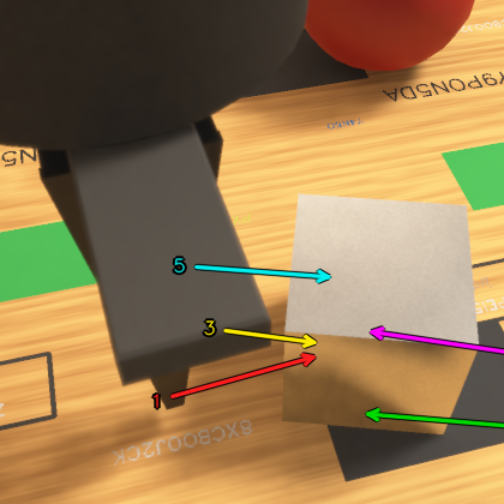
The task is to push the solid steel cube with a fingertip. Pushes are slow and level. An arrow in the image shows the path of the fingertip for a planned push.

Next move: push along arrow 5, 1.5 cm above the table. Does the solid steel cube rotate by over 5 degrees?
Yes.
